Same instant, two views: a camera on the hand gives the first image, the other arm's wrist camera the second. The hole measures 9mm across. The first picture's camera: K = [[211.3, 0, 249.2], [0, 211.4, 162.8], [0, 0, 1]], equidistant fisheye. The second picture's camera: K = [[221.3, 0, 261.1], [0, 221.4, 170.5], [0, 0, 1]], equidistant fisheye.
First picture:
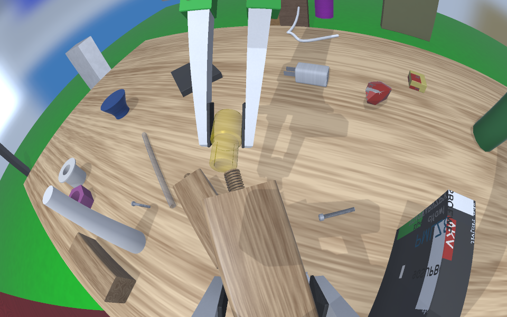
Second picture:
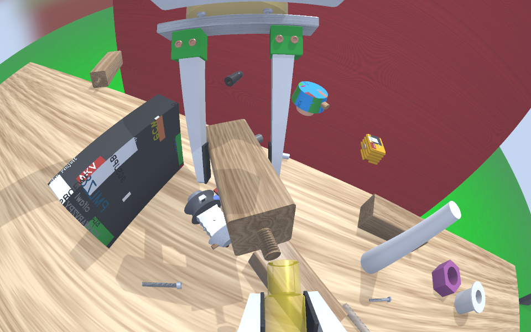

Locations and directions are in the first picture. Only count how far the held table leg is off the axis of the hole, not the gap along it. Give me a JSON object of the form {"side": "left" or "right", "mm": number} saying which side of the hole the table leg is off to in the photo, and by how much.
{"side": "right", "mm": 4.3}

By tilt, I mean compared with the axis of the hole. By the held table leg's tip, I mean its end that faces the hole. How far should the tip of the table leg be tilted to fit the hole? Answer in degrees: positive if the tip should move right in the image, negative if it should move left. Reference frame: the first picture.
+19°

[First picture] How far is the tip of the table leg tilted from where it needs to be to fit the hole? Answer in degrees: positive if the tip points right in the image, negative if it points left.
-19°

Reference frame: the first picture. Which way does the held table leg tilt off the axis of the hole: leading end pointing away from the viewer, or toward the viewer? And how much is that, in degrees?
toward, 9 deg

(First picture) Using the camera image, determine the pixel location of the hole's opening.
(223, 165)

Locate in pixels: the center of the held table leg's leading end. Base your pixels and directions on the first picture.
(231, 172)

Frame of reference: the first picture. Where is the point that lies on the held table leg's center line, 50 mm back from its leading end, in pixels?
(262, 277)

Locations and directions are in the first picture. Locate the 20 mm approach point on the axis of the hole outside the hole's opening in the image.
(219, 204)

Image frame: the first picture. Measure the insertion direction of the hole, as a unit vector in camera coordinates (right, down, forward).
[0.03, -0.84, 0.55]

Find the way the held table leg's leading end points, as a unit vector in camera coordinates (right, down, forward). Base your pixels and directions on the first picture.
[-0.28, -0.89, 0.36]

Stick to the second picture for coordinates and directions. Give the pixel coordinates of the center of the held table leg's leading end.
(272, 256)

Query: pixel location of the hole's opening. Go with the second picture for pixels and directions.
(283, 263)

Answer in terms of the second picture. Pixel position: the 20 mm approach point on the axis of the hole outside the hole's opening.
(281, 221)

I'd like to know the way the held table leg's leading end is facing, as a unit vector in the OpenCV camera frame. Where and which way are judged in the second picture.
[0.31, 0.62, -0.72]

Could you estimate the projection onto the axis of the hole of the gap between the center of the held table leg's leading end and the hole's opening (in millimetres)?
3.3 mm

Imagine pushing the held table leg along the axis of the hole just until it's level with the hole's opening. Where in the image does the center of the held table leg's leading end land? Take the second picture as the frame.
(273, 263)

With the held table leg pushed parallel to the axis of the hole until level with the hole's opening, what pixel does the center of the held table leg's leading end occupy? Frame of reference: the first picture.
(232, 166)
